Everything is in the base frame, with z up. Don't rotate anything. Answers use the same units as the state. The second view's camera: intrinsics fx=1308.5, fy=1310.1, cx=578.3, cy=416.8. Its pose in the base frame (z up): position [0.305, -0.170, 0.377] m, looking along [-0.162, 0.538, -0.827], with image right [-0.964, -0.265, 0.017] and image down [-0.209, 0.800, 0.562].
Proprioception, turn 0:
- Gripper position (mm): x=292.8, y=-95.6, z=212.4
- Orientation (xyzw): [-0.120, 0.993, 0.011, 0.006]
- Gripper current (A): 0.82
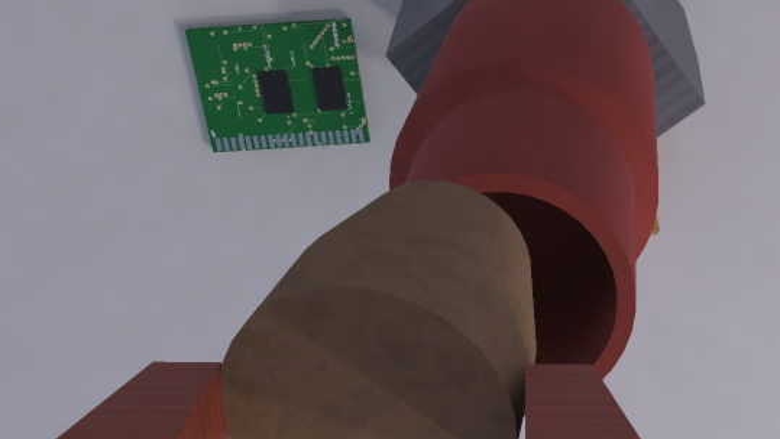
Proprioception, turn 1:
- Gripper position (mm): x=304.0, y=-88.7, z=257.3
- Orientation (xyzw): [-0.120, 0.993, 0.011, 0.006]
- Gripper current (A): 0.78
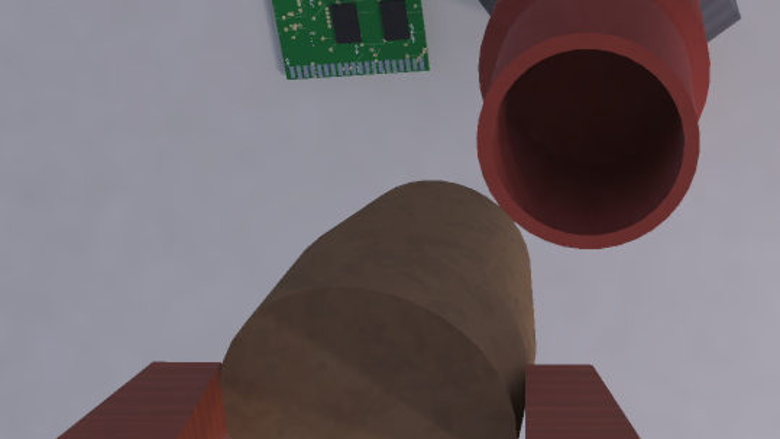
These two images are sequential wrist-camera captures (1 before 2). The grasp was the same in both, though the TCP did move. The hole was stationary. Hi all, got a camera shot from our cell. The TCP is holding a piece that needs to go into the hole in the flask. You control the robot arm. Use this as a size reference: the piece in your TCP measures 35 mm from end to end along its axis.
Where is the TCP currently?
x=304.0, y=-88.7, z=257.3
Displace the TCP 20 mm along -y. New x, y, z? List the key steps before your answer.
Now at x=304.0, y=-88.7, z=257.3
Move by x=0.0, y=-20.0, z=0.0
x: 304.0 + 0.0 = 304.0
y: -88.7 - 20.0 = -108.7
z: 257.3 + 0.0 = 257.3
Answer: x=304.0, y=-108.7, z=257.3
